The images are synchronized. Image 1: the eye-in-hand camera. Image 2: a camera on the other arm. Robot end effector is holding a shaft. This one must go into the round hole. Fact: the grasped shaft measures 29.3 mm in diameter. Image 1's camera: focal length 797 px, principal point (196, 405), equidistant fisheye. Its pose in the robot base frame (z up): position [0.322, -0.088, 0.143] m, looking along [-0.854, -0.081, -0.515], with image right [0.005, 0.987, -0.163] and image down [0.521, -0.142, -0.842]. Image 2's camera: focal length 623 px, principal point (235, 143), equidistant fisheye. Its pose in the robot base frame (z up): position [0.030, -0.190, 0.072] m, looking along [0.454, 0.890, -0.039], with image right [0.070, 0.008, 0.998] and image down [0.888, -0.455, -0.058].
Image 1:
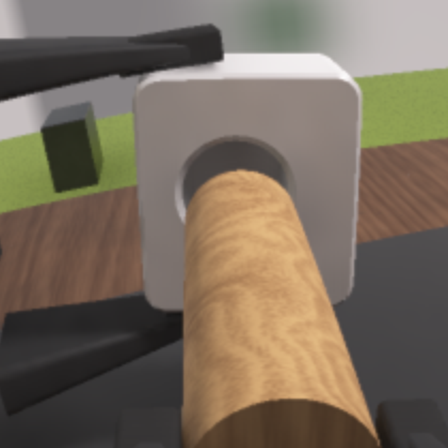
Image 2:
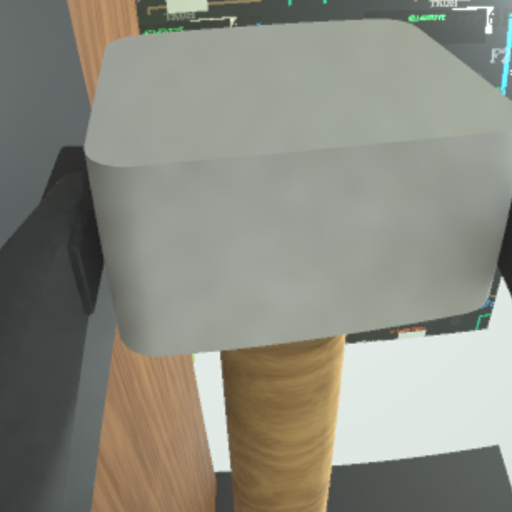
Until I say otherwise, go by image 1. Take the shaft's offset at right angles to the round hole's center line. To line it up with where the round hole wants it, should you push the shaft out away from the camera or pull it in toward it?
Pull in

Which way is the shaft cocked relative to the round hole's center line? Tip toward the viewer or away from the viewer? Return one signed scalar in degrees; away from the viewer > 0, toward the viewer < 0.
0.4

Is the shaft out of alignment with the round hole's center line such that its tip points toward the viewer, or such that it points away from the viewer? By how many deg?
Away, 0.4°
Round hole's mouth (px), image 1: (235, 194)
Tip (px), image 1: (241, 224)
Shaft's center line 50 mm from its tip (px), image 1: (255, 308)
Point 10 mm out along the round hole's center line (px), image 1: (238, 205)
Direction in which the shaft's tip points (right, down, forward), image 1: [-0.01, -0.54, 0.84]
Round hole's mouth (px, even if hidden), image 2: (297, 250)
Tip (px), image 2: (282, 308)
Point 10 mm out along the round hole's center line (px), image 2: (296, 287)
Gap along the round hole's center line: 16.1 mm
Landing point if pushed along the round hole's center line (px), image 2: (282, 251)
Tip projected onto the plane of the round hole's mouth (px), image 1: (237, 204)

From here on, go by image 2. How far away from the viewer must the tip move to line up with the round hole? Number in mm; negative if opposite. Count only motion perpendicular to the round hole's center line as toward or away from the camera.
0.3

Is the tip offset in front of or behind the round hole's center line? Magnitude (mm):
In front, 0.3 mm
